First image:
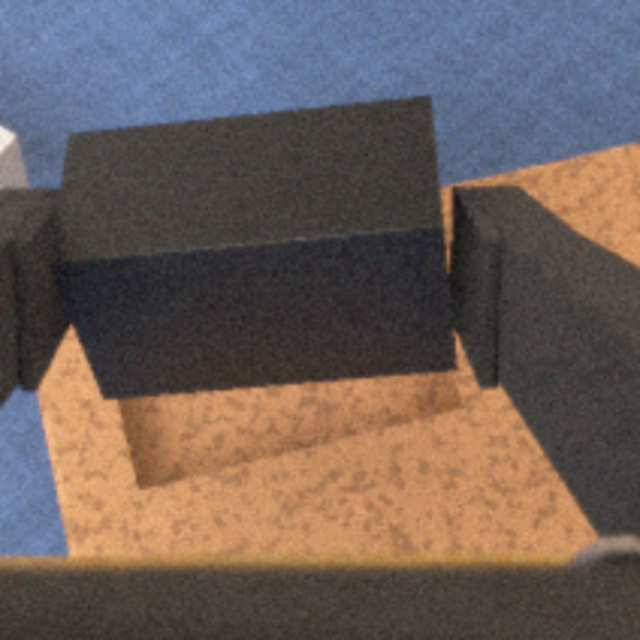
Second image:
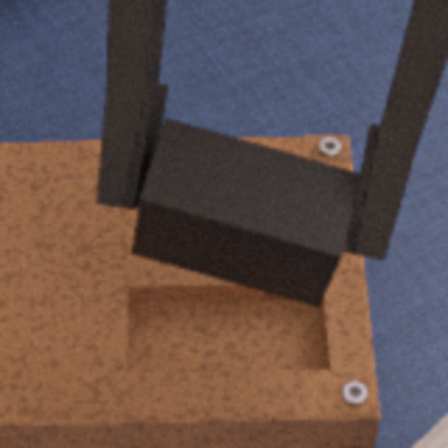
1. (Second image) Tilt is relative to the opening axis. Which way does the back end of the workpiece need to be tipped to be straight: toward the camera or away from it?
The back end needs to be tipped away from the camera.
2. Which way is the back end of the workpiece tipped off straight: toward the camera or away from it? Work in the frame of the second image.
The back end is tipped toward the camera.
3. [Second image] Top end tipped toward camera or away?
toward
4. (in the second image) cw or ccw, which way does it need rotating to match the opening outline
ccw
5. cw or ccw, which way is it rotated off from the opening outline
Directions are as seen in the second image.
cw
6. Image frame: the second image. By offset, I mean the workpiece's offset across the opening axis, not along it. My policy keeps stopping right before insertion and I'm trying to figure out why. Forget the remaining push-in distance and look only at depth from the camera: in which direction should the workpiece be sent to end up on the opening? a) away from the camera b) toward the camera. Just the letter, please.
b
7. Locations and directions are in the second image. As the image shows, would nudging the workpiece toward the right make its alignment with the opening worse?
Yes
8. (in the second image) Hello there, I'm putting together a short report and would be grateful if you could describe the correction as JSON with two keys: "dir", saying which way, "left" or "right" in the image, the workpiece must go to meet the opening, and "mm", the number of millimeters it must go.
{"dir": "left", "mm": 1}
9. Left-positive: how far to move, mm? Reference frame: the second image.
1 mm
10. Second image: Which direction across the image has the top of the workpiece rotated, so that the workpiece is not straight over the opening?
Right
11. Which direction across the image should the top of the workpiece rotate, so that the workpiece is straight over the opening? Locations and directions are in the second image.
Left
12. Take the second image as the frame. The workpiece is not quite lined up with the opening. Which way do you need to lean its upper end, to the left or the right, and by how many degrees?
To the left, 7°
